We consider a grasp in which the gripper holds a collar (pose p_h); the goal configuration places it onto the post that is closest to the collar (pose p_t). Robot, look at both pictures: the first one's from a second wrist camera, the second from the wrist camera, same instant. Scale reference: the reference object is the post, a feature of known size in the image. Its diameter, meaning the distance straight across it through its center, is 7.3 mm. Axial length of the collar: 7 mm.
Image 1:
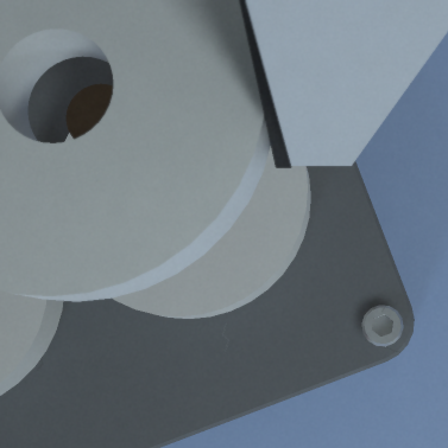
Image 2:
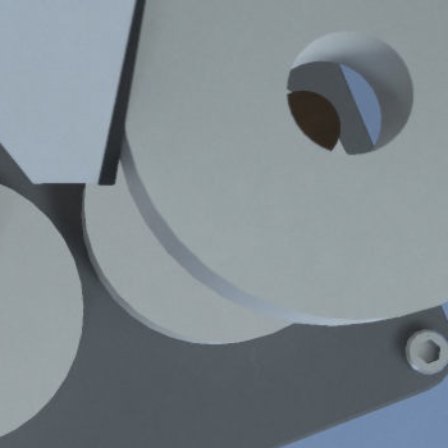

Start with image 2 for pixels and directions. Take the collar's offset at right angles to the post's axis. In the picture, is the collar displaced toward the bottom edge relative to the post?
Yes
